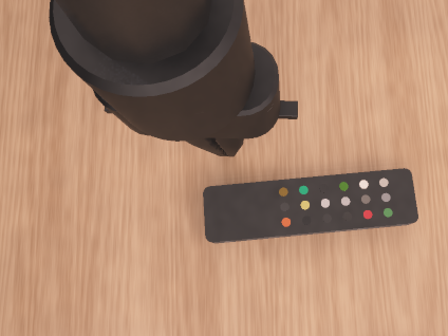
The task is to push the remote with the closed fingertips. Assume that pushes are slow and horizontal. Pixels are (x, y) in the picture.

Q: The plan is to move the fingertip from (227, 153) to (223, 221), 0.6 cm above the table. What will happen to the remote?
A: It slides, and turns counterclockwise by about 20° (seen from above).
